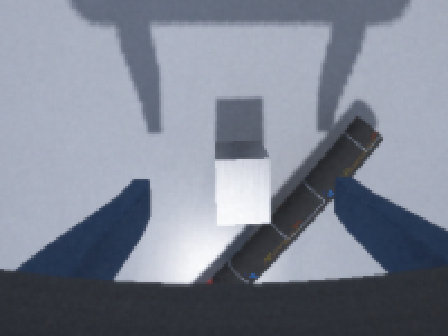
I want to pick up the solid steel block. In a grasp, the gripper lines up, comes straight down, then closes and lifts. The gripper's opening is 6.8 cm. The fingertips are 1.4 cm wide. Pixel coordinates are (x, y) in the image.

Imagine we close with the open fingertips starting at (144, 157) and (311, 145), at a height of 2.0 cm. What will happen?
It's held firmly, and lifts cleanly.
